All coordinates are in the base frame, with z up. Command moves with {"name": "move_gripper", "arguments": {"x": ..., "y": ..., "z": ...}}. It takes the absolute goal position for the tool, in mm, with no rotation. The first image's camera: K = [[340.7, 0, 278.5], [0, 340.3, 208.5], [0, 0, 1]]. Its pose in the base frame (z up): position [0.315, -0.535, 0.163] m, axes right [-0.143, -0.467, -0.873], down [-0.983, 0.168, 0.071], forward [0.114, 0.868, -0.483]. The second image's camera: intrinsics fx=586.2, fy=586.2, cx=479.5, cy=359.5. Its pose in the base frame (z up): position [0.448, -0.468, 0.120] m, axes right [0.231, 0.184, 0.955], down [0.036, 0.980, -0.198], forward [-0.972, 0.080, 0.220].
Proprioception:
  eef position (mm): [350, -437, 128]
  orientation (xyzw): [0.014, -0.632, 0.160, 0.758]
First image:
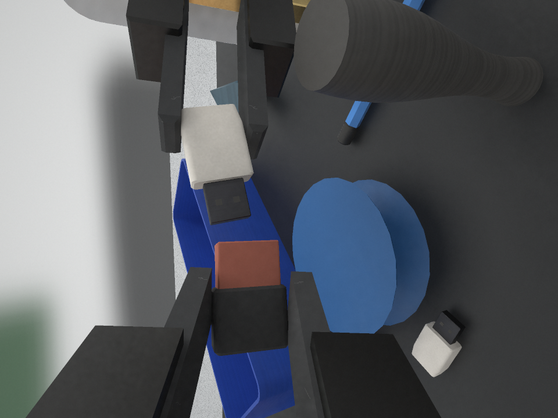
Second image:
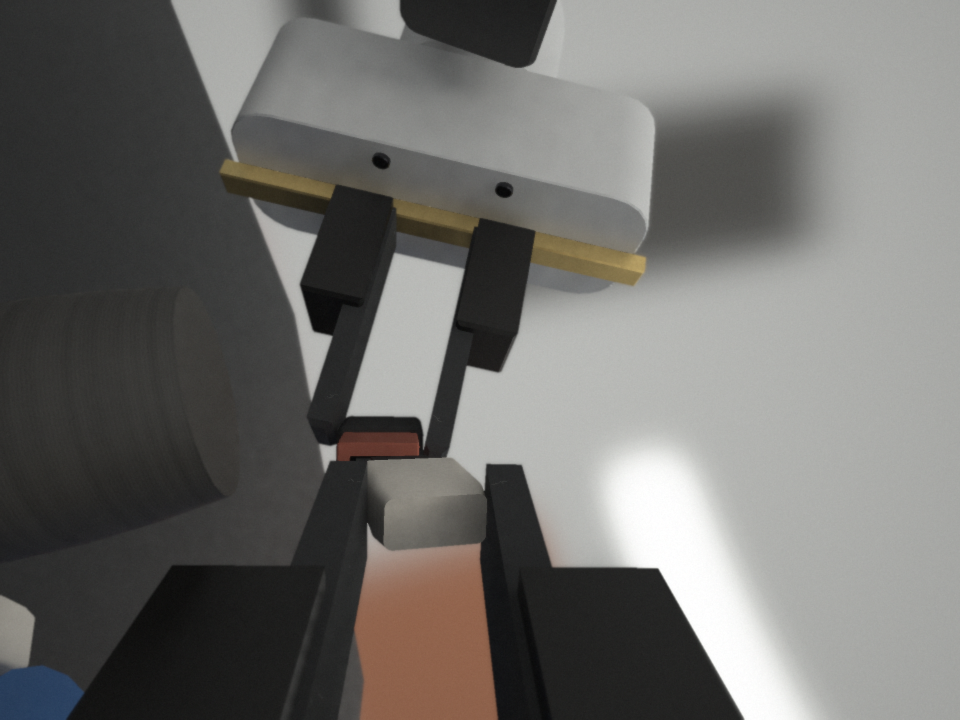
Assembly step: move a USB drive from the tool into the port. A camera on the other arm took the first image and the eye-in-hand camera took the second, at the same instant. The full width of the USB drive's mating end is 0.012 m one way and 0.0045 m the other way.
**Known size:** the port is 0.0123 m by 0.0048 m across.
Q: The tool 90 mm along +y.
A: {"name": "move_gripper", "arguments": {"x": 350, "y": -347, "z": 128}}
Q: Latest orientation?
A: [0.014, -0.632, 0.160, 0.758]
